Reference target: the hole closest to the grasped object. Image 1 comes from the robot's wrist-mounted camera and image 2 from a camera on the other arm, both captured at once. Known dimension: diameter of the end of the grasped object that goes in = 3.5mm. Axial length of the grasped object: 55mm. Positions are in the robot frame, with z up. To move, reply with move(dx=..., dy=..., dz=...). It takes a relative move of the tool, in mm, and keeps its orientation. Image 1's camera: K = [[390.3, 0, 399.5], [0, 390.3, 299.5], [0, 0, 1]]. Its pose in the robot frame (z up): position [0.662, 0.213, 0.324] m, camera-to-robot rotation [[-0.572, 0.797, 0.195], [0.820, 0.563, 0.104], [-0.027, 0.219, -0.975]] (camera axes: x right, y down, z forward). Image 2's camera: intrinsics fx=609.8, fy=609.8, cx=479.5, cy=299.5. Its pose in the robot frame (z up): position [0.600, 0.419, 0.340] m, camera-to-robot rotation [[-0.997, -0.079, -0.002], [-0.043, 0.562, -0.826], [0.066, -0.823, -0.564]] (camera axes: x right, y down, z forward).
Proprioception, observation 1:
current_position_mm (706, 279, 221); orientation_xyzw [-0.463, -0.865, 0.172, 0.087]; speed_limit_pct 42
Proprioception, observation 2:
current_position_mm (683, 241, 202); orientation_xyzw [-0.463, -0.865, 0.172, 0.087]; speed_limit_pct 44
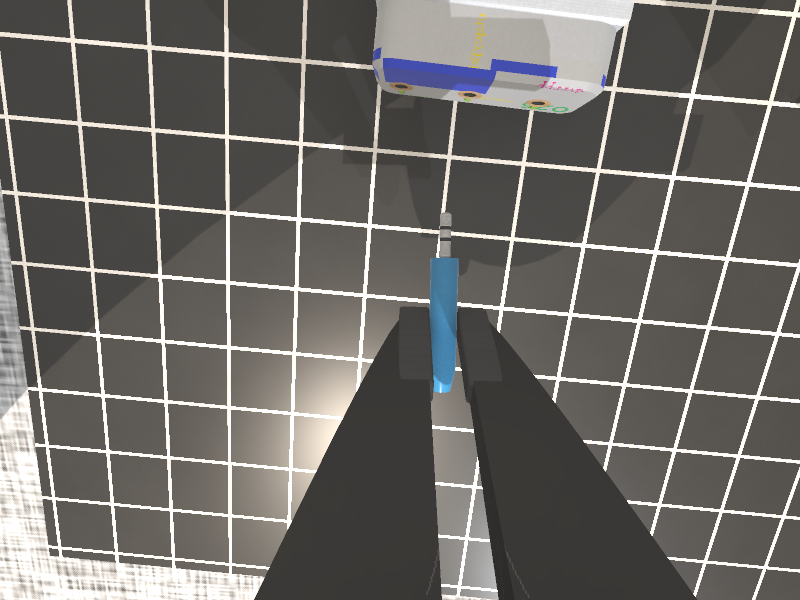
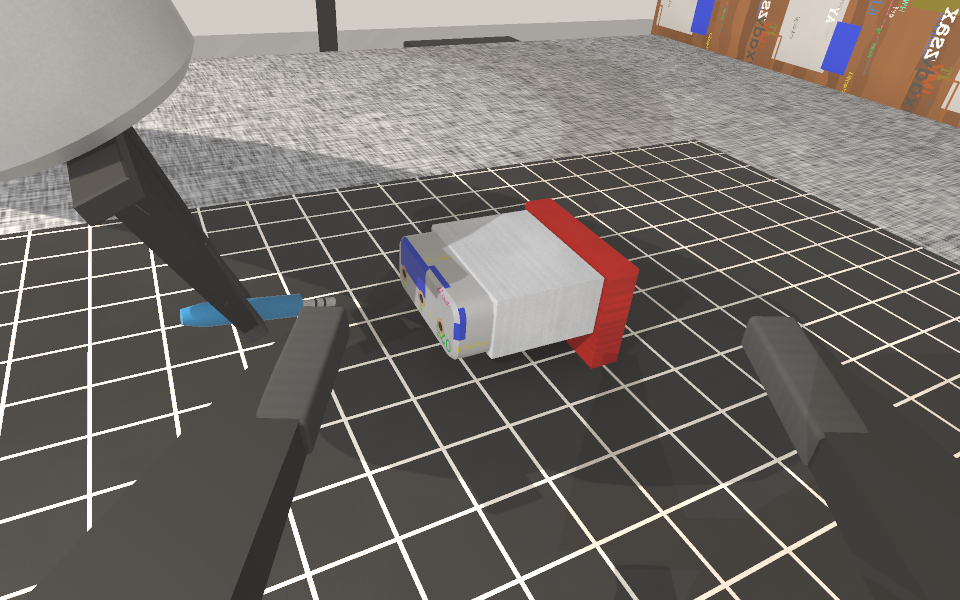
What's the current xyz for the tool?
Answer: (683, 241, 202)
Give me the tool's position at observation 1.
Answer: (706, 279, 221)
